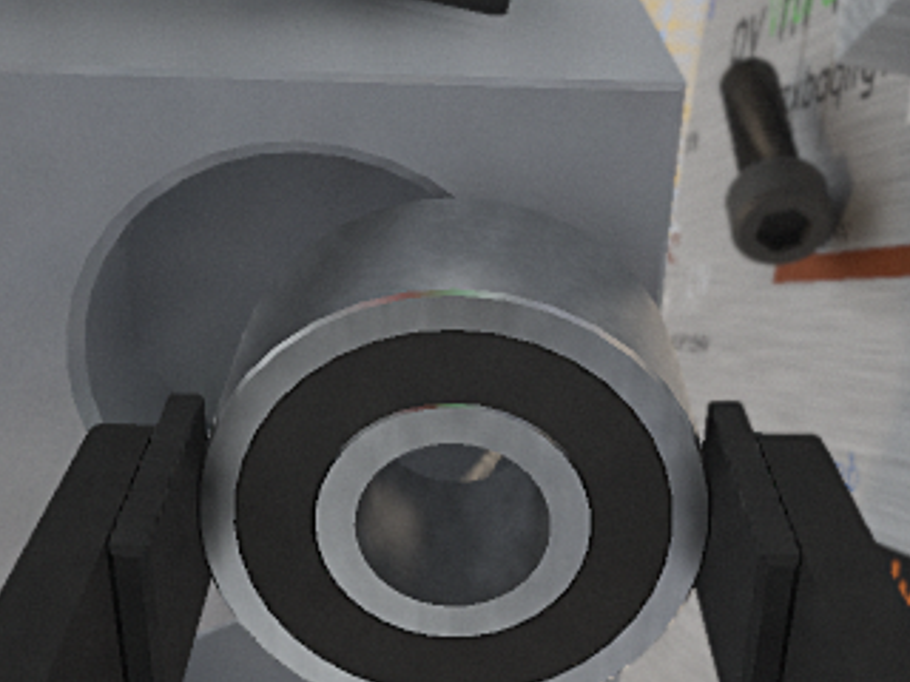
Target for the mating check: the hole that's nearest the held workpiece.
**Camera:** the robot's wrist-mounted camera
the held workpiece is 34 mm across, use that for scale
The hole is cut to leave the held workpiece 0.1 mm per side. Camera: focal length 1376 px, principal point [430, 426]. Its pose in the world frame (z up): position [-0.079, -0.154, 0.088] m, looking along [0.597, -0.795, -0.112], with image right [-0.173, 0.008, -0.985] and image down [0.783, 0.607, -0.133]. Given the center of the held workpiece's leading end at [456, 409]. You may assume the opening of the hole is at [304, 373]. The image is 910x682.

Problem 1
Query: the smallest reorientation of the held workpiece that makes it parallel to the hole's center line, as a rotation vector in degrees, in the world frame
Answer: [0, 0, 1]
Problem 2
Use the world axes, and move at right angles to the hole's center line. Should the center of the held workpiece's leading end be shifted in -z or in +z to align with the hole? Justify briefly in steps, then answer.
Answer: Move right ≈ -11.8 mm, along [-0.06, 0.05, -1.00]
Move away from the camera ≈ -0.7 mm, along [0.99, 0.15, -0.05]
z: -11.8 × -1.0 + -0.7 × -0.05 = 11.8 mm
So: +z
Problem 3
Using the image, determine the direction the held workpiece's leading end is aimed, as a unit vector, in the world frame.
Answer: [0.13, -0.99, -0.06]
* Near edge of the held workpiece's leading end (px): [487, 199]
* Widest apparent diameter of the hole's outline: 449 px
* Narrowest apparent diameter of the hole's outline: 397 px
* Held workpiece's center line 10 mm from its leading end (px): [453, 479]
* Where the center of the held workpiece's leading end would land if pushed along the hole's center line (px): [456, 399]
